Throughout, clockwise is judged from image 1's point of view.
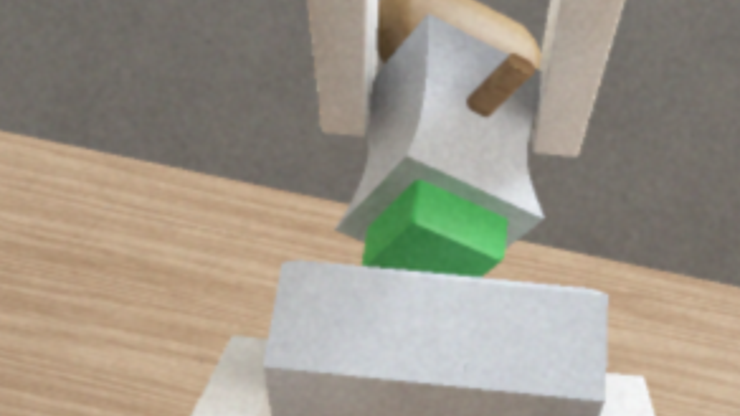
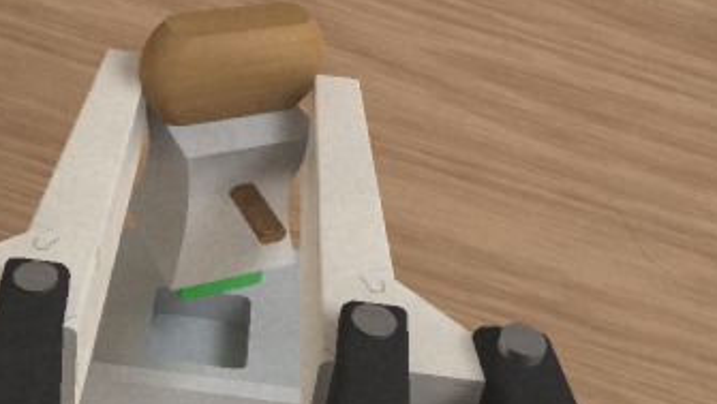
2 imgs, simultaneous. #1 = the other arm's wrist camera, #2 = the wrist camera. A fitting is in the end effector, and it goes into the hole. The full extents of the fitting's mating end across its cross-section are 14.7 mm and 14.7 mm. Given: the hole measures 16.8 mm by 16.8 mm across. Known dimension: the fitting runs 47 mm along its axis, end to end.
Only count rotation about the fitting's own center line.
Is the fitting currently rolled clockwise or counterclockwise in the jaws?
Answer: Clockwise

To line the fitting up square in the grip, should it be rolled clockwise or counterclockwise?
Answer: Counterclockwise

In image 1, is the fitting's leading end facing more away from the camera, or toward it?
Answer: Toward
